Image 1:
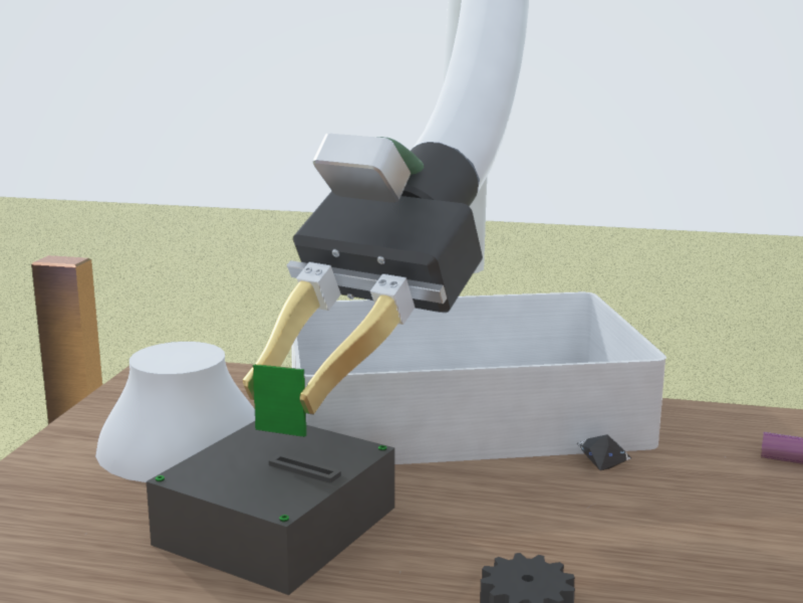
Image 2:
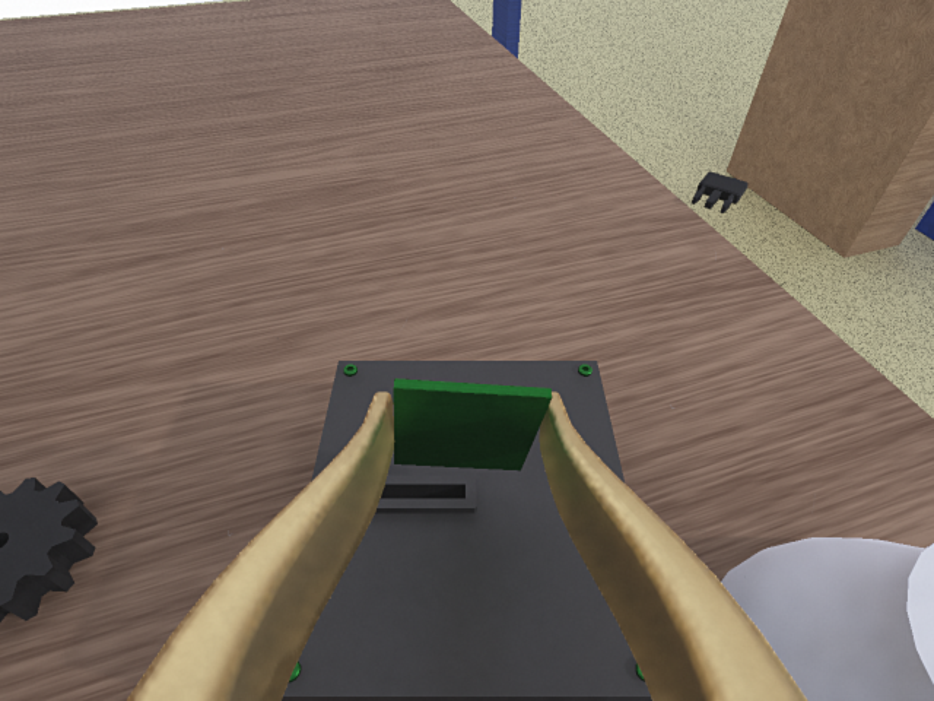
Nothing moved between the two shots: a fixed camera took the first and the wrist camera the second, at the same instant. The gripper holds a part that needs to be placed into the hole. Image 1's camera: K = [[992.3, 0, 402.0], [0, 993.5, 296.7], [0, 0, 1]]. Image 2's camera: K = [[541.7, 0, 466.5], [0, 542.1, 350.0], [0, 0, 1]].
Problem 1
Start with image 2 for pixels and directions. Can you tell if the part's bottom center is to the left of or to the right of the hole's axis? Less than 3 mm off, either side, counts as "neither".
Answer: Right

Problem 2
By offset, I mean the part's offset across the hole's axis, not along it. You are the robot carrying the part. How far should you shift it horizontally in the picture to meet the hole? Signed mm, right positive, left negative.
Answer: -16.6 mm

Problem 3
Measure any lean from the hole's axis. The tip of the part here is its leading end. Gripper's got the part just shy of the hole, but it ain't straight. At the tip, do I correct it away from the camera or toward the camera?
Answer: Toward

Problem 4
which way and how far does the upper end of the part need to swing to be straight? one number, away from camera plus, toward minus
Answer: +8°

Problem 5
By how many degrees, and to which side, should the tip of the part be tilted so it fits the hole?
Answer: 5° to the right

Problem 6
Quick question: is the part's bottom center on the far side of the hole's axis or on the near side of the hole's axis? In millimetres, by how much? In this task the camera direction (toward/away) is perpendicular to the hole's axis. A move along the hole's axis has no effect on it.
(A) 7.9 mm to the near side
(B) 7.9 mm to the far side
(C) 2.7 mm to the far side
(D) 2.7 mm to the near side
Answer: D

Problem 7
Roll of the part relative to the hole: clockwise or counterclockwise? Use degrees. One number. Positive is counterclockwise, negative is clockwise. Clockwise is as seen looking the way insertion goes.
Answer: 0
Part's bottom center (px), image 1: (280, 433)
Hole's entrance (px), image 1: (304, 465)
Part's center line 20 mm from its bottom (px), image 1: (279, 399)
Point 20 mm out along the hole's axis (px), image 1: (303, 433)
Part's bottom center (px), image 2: (458, 463)
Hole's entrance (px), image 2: (403, 491)
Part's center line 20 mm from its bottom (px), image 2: (465, 429)
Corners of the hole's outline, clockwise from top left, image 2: (342, 484), (465, 484), (465, 498), (339, 498)
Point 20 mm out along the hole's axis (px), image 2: (397, 454)
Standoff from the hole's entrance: 16.3 mm
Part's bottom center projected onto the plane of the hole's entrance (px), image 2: (458, 493)
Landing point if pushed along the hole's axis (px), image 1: (281, 458)
